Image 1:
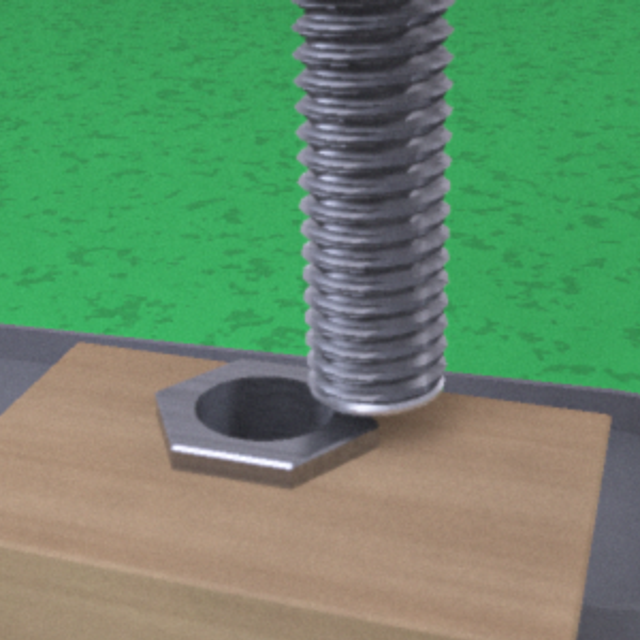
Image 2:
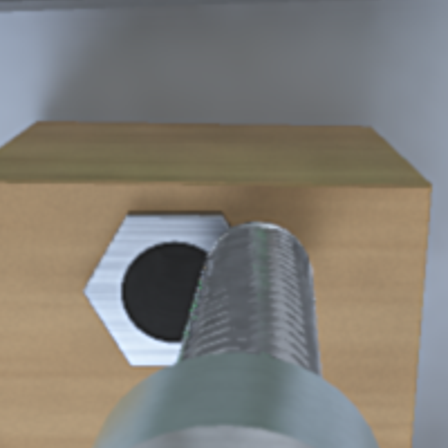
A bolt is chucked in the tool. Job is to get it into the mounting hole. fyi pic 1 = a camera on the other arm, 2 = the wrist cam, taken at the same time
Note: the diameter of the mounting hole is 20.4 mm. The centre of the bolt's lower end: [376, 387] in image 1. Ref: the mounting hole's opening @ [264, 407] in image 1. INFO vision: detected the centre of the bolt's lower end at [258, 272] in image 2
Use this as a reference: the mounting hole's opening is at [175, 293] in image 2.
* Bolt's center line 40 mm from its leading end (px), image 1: [373, 102]
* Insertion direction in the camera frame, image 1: [0.02, 0.84, 0.54]
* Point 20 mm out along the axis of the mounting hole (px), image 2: [168, 334]
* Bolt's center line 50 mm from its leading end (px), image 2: [246, 394]
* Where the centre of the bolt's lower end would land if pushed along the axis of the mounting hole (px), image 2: [257, 267]
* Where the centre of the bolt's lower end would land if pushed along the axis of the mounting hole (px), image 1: [375, 405]

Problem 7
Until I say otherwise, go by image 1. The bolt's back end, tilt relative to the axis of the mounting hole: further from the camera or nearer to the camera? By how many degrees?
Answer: Further, 1°

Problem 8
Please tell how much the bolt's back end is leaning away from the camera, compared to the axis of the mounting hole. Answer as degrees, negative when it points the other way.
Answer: 1

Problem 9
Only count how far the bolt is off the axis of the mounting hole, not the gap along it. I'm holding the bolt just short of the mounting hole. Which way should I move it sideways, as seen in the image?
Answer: Left.

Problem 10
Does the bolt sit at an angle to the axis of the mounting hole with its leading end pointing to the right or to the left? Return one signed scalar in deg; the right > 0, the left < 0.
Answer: 4

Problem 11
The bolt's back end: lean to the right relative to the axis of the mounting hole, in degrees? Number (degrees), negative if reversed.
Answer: -4
